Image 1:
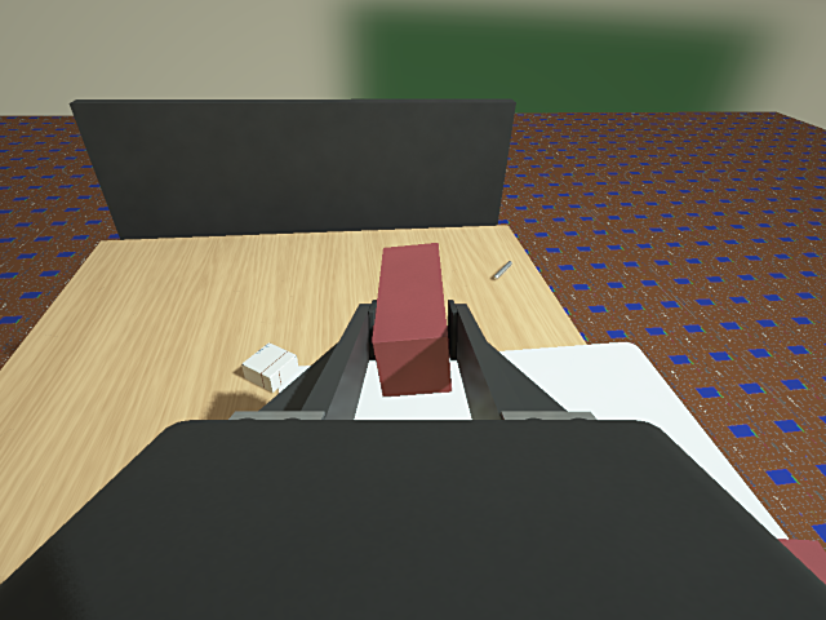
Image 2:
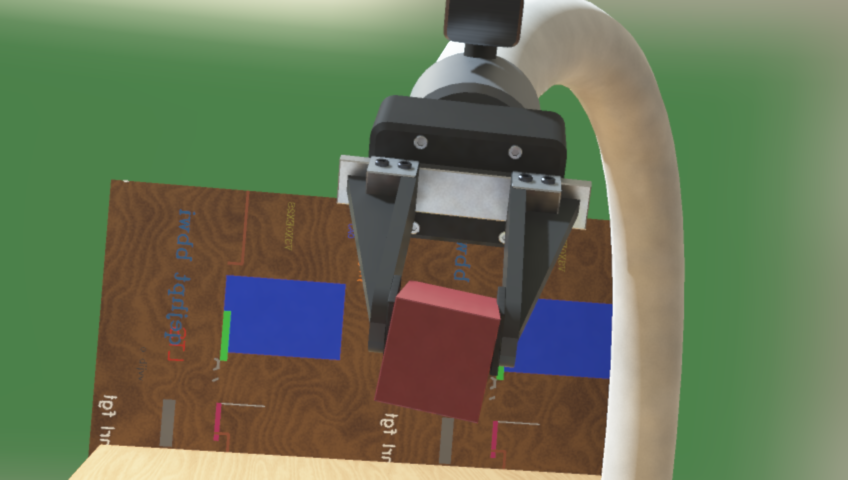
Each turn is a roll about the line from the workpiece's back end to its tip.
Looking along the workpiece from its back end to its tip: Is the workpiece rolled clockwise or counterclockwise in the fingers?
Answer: counterclockwise

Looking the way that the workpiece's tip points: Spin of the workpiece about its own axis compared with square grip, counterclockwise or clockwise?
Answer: counterclockwise

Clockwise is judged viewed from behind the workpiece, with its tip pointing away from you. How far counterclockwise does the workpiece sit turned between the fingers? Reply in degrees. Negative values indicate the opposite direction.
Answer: 6
